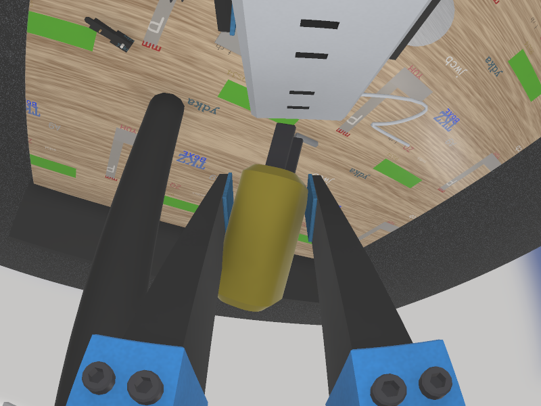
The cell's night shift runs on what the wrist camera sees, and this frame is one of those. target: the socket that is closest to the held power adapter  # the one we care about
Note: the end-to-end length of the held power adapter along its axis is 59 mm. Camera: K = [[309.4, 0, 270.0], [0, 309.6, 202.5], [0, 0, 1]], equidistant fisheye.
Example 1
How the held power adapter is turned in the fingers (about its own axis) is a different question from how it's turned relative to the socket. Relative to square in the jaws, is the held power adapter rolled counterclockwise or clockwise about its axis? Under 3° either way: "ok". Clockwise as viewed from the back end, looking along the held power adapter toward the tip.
counterclockwise
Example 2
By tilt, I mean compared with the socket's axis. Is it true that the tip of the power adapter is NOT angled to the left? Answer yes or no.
yes
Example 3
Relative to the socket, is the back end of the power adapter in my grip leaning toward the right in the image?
No
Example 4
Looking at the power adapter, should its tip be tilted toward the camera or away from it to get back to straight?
toward
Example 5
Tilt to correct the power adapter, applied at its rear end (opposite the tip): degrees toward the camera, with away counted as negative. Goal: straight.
-2°
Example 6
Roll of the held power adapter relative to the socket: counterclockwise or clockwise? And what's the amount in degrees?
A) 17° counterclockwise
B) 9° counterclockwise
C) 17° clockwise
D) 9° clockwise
A
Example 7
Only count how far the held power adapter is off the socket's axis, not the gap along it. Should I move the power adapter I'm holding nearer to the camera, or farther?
I should move it nearer.
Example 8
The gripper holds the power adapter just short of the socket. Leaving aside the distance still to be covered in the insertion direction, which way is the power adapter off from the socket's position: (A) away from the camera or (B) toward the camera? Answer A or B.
A
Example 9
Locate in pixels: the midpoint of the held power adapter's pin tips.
[291, 131]
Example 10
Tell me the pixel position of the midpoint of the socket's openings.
[299, 100]
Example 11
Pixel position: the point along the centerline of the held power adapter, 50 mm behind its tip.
[253, 275]
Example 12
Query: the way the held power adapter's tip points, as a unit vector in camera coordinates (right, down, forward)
[0.25, -0.97, 0.06]
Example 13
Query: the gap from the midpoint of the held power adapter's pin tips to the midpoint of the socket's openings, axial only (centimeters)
0.7 cm
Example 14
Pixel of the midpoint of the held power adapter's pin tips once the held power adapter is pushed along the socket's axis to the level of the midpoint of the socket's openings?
[291, 111]
